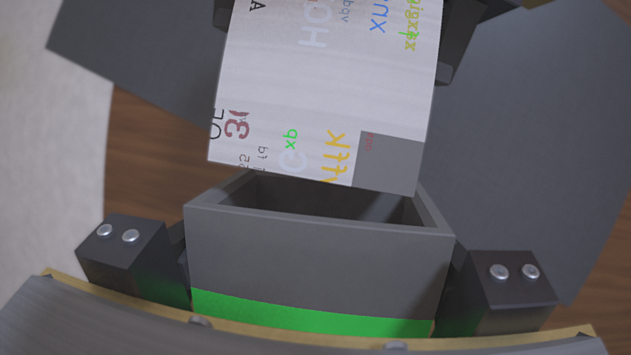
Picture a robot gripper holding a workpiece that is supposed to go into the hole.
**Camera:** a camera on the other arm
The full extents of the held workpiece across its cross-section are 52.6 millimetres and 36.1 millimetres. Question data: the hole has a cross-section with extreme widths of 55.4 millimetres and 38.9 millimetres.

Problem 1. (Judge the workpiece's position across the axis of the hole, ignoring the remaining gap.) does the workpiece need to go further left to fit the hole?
no
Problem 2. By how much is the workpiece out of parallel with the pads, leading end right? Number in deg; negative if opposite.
5
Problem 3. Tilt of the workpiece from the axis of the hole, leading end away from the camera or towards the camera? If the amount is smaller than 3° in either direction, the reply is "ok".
Towards
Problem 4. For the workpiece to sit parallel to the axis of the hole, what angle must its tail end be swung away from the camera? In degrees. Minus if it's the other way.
-5
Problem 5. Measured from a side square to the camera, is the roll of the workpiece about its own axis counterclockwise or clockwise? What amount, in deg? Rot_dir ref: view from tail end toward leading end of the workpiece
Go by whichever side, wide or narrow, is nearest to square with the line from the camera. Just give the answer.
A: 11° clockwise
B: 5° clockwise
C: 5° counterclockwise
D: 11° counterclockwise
B
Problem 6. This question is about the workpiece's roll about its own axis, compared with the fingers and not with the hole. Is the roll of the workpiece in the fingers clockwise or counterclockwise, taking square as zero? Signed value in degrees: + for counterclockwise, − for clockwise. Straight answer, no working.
-5
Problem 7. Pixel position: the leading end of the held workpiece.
(315, 170)
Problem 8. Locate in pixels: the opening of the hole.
(325, 191)
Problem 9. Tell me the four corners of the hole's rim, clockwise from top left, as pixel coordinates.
(211, 200), (257, 169), (407, 184), (428, 224)
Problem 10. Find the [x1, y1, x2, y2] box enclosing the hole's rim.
[211, 169, 428, 224]
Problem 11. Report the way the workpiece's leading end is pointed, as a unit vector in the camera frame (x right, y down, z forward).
[-0.16, 0.98, 0.15]
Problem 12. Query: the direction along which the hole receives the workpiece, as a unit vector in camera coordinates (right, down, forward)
[-0.07, 0.97, 0.24]
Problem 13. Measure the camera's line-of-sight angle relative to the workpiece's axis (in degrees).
82
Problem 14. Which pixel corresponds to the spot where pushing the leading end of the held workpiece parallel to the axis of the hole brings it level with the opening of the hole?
(314, 190)
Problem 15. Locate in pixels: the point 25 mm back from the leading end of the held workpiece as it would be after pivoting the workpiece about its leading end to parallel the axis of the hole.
(321, 85)
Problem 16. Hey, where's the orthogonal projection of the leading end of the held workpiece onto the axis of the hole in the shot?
(326, 171)
